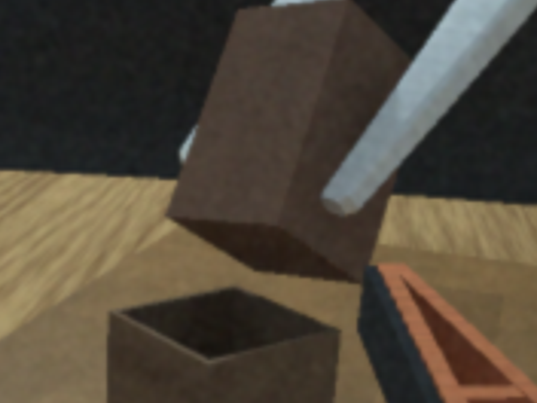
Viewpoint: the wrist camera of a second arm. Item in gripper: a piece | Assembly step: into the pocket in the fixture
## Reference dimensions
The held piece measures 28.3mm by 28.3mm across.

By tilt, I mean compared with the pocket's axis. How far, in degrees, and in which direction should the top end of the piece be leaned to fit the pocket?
15.4° to the left

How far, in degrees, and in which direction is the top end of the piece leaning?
15.4° to the right

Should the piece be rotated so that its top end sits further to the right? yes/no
no

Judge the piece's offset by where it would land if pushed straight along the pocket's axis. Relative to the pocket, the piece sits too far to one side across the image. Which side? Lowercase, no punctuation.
right

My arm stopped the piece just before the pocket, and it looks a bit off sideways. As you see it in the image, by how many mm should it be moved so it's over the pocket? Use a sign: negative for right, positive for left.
+7.1 mm

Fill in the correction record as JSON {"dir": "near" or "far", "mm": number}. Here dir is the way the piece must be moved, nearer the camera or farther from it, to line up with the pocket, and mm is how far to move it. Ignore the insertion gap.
{"dir": "near", "mm": 3.5}

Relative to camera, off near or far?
Far

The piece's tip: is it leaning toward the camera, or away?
toward

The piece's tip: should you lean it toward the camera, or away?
away

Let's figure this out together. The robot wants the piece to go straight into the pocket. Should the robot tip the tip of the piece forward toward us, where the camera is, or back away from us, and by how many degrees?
Back away from us, 30.0 degrees.
